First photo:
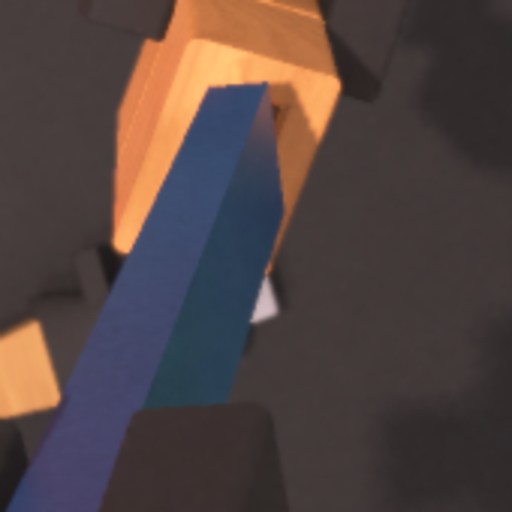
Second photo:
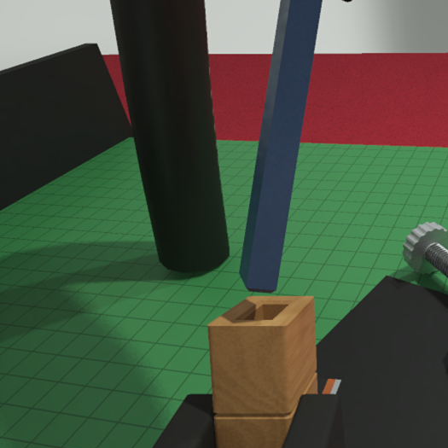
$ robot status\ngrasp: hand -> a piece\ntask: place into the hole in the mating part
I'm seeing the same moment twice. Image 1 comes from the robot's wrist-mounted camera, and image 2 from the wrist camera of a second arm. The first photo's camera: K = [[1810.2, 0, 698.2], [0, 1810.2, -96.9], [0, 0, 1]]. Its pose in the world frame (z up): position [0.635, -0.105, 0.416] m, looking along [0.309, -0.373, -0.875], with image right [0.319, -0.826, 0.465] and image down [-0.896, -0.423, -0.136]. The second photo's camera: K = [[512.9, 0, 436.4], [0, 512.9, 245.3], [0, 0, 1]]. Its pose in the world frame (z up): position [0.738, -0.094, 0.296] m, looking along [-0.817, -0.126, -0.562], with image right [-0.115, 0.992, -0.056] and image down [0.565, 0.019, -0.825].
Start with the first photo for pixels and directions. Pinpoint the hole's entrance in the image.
(227, 163)
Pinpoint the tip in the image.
(248, 146)
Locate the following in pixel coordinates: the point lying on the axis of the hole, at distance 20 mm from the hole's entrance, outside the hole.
(235, 246)
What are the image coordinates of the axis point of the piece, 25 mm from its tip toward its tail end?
(207, 254)
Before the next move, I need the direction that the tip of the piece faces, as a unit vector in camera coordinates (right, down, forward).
[-0.09, -0.26, 0.96]
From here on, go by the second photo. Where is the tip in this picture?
(256, 285)
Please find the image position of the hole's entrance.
(265, 309)
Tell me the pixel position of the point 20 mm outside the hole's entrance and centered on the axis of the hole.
(261, 223)
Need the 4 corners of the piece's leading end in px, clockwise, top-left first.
(242, 277), (262, 279), (270, 293), (249, 291)
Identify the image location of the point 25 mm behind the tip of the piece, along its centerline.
(273, 172)
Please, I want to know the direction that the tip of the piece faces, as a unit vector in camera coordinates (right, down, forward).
[-0.18, 0.98, 0.09]
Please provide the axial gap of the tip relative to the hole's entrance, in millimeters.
7 mm
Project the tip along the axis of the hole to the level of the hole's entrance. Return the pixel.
(257, 315)
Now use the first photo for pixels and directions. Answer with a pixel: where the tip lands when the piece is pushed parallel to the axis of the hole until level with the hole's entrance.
(244, 121)
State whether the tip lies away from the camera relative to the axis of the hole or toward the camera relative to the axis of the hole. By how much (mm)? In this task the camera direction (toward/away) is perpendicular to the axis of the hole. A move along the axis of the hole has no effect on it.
toward, 5 mm
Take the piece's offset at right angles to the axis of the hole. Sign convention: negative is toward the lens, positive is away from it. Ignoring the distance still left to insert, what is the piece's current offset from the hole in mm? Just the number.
-5
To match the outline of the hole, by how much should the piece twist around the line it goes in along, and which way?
Clockwise, 26.3°.
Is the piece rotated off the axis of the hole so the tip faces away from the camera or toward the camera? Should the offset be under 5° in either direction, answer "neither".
neither
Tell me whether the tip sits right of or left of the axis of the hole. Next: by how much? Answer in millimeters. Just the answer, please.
right, 2 mm
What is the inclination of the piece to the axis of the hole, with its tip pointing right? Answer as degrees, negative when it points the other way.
11.0
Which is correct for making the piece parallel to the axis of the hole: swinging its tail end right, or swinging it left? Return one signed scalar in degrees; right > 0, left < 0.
11.0
